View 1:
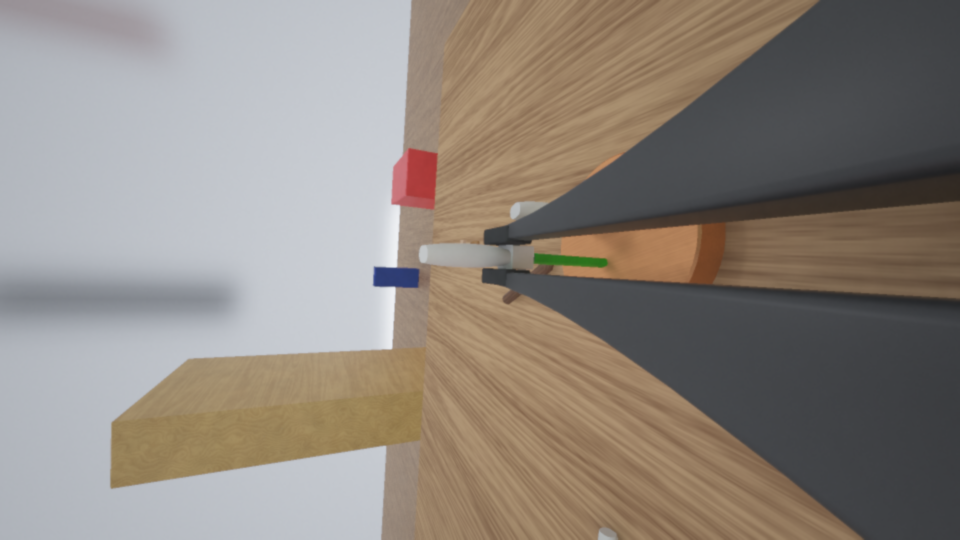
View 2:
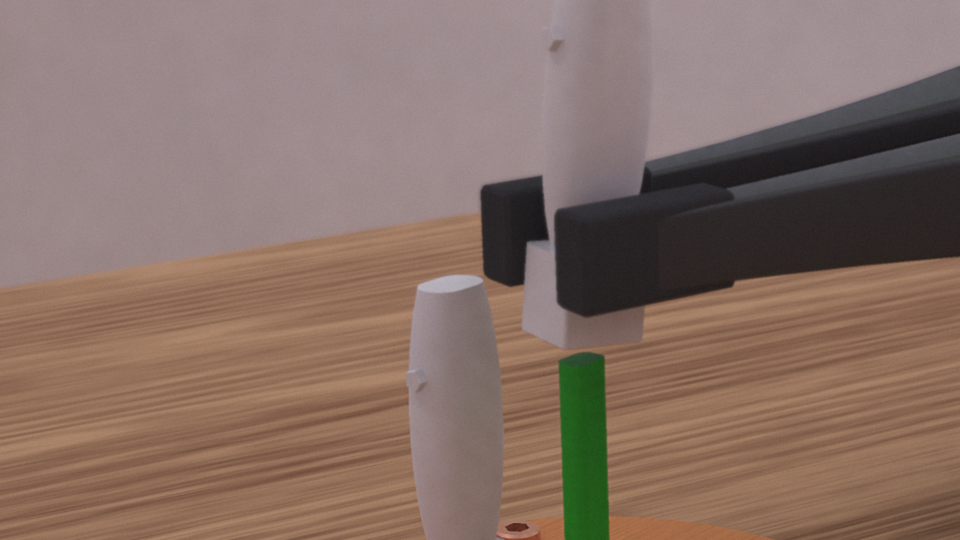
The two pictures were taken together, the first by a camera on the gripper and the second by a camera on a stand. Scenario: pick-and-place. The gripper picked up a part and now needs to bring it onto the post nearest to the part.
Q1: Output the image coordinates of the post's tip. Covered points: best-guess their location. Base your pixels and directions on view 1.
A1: (531, 258)
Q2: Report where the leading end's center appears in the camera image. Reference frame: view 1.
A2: (526, 257)
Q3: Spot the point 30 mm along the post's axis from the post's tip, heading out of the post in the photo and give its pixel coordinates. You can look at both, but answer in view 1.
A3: (462, 253)
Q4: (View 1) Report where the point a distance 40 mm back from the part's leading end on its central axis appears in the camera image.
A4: (432, 254)
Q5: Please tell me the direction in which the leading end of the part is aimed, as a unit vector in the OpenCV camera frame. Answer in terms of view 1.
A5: [0.87, 0.01, 0.49]
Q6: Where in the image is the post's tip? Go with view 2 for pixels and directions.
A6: (581, 359)
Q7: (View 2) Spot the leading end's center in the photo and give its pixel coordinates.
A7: (581, 336)
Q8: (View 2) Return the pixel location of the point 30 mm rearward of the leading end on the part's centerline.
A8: (599, 67)
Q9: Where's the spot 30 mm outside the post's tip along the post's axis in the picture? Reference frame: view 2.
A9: (573, 91)
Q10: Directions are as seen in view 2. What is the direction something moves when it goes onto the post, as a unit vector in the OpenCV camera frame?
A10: [0.04, 0.97, 0.26]
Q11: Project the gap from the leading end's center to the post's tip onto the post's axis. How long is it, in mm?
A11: 3 mm
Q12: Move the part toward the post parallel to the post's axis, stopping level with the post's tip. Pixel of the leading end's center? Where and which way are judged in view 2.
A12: (582, 358)
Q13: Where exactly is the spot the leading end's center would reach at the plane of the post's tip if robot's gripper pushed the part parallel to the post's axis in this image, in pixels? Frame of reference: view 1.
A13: (531, 258)
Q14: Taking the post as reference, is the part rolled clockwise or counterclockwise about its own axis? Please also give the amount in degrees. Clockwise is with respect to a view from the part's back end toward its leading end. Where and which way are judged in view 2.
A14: clockwise, 16 degrees
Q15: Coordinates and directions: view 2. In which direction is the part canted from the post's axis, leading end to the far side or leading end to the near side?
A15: near side
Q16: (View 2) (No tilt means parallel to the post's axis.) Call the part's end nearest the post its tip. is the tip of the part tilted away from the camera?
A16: no
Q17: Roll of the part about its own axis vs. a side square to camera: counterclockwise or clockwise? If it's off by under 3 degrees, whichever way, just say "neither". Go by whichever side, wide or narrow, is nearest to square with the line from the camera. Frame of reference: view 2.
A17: counterclockwise
